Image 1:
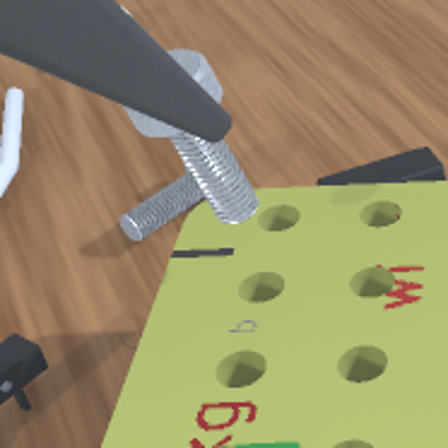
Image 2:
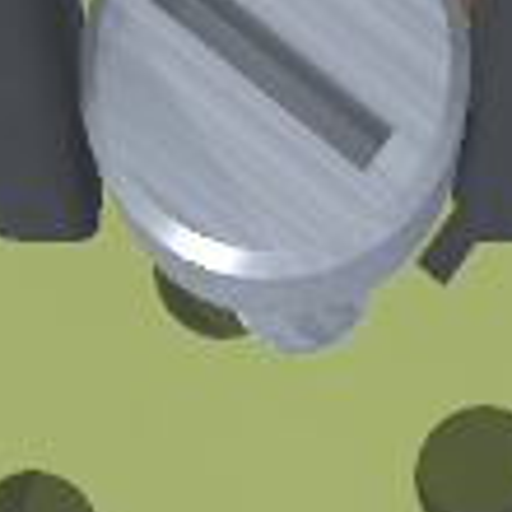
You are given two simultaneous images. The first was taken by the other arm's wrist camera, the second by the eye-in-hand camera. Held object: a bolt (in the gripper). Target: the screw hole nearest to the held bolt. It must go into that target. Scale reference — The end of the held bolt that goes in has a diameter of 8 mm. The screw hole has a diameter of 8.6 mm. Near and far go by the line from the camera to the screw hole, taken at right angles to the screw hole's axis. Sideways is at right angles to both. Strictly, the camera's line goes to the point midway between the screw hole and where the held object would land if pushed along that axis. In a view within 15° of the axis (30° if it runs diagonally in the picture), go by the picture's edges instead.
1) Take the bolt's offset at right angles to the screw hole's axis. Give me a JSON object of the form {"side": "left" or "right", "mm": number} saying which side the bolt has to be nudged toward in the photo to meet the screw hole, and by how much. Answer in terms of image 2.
{"side": "left", "mm": 6}

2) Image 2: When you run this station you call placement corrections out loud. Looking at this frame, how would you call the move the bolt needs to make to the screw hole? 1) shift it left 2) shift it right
1

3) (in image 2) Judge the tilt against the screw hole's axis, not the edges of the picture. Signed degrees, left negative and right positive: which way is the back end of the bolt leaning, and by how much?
+2°

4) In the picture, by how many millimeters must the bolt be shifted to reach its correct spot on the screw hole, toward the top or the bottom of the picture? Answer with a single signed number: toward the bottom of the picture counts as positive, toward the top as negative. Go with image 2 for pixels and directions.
-1 mm

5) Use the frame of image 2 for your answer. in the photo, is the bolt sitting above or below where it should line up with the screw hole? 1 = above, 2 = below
2

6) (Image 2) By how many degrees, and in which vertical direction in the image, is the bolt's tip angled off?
13° down
